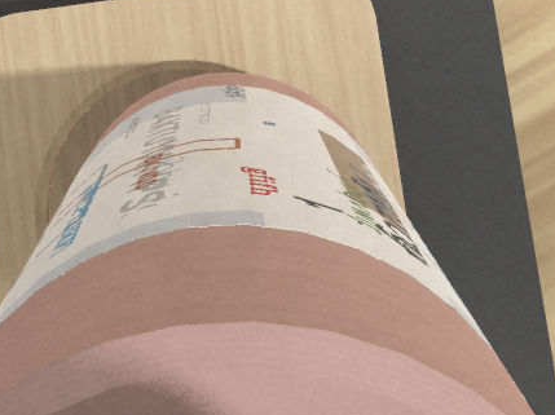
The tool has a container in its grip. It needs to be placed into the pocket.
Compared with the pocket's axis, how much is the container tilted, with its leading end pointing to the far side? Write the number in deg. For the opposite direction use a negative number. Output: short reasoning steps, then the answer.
Leading end at (227, 225)
50 mm back along its center line: (231, 384)
If it were straight, that would be at (196, 355)
The difference has a component of 14.3 px to the far side
At about 8.41 px/mm, that's 14.3 / 8.41 = 1.7 mm
Its rear end leans asin(1.7 / 50) = 2° that way, so its leading end points to the near side
Answer: -2
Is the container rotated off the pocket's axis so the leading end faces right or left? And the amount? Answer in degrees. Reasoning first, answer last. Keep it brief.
Leading end at (227, 225)
50 mm back along its center line: (231, 384)
If it were straight, that would be at (196, 355)
The difference has a component of 42.4 px right
At about 8.39 px/mm, that's 42.4 / 8.39 = 5.1 mm
Its rear end leans asin(5.1 / 50) = 6° that way, so its leading end points left
Answer: left, 6 degrees
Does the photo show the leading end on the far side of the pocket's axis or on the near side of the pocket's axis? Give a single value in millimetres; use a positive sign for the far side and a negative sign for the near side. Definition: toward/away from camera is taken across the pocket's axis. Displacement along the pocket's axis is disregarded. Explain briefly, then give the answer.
Leading end at (227, 225), pocket at (185, 215)
Gap along the axis ≈ 13.1 mm
Pushed straight in, it lands at (232, 204)
Its miss has a component of 27.3 px to the near side
Scale that way ≈ 4.97 px/mm
Offset = 27.3 / 4.97 = 5.5 mm
Answer: -5.5
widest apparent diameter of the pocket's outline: 298 px
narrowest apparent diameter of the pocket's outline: 284 px
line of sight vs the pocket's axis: 18 degrees
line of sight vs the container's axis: 21 degrees
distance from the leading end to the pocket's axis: 10.0 mm
